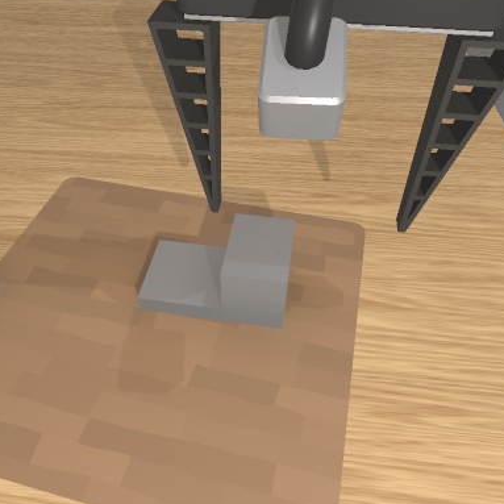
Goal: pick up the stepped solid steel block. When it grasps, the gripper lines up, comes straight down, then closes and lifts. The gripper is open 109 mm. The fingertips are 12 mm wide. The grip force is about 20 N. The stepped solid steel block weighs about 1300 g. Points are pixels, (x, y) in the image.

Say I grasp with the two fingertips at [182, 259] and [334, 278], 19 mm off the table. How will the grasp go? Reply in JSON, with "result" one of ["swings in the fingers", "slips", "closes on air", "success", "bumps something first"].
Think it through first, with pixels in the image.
Way in: clear.
The fingers overlap it by 29 mm from their tips.
Width at the pads: 41 mm
Once gripped, the pads press on it head-on.
Weight: about 1300 g
Center of mass: [239, 272], 16 mm horizontally from the middle of where it's gripped
The pads can hold that.
Answer: {"result": "success"}
